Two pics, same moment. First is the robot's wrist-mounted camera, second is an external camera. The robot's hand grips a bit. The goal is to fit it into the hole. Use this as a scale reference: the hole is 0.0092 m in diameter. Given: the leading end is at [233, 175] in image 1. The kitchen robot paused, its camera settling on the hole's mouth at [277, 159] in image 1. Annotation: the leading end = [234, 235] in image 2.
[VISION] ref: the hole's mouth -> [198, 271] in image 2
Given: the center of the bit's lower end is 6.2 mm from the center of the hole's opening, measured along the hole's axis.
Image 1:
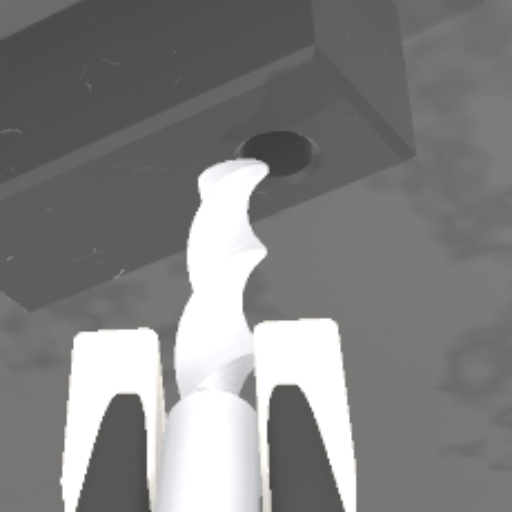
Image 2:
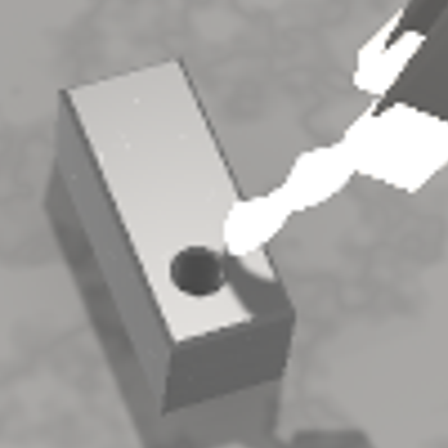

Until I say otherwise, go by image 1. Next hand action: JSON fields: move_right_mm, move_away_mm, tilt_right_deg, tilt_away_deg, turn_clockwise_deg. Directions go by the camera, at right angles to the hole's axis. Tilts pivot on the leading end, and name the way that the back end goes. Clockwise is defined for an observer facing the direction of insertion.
{"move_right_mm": 5.3, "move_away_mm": 5.4, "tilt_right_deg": 3, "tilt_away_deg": 29, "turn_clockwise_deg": 0}
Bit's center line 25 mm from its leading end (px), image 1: [225, 274]
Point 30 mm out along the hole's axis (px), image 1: [292, 372]
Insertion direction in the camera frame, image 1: [-0.04, -0.82, 0.58]
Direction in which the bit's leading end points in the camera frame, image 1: [0.03, -0.45, 0.89]
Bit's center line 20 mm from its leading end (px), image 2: [296, 189]
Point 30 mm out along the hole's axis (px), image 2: [211, 186]
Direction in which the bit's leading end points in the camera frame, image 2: [-0.50, 0.40, 0.77]
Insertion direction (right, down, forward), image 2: [-0.03, 0.50, 0.87]
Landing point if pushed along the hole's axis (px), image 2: [231, 251]
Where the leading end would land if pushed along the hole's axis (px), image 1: [231, 134]
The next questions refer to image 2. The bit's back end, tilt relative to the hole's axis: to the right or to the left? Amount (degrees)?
28° right
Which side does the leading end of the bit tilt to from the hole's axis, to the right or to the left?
Left
